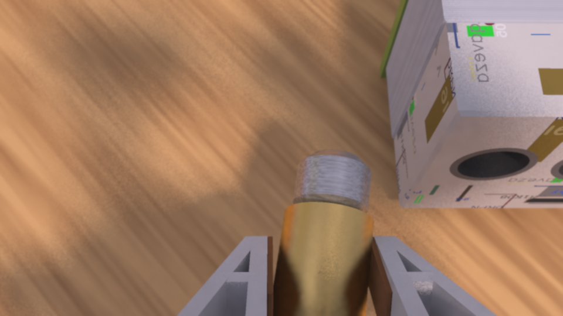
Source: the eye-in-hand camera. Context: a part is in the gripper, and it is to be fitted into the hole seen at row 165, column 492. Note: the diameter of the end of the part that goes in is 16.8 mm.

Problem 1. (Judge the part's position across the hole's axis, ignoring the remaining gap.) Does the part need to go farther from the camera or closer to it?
Farther from the camera, by 23.6 mm.
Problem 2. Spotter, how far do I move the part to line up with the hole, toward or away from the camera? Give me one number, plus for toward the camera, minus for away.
-23.6 mm
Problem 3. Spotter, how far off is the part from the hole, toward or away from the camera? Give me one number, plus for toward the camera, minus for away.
+23.6 mm
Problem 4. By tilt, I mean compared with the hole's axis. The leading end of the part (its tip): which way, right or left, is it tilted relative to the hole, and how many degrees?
Right, 8°
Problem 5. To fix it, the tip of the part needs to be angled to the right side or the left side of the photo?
It needs to be angled to the left side.
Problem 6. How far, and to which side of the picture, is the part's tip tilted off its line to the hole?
8° to the right
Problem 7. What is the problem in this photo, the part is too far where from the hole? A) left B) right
A
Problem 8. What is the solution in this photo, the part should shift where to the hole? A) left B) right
B
